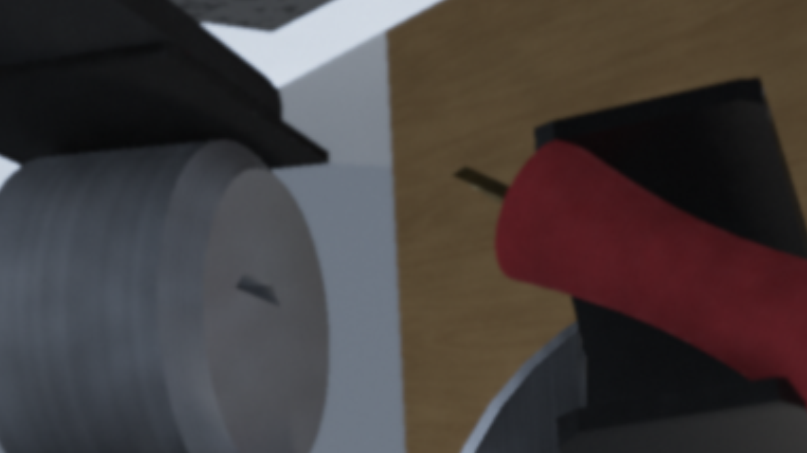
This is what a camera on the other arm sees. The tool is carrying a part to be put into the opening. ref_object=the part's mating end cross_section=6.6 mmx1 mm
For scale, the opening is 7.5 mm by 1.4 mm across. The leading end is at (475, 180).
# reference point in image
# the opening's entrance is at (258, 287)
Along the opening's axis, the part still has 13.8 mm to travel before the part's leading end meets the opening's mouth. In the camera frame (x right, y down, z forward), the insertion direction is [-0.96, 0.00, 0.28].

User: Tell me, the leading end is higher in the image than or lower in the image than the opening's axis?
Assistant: higher

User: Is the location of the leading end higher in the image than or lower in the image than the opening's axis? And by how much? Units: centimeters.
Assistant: 0.63 cm higher

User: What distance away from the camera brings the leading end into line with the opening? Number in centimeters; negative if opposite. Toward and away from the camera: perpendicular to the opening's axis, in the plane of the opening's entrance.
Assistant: -0.90

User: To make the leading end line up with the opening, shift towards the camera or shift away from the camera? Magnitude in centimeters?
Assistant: 0.90 cm towards

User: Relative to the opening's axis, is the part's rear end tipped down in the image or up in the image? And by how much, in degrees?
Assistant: 24.4° down

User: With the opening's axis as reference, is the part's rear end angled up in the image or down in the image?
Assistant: down

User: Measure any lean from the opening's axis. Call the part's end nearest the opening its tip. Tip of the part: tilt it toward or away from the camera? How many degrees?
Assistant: Toward, 20.3°
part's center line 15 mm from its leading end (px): (646, 259)
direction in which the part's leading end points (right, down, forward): [-0.76, -0.48, 0.44]
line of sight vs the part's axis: 58.0°
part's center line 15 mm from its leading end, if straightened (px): (684, 163)
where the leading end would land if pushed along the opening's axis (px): (298, 195)
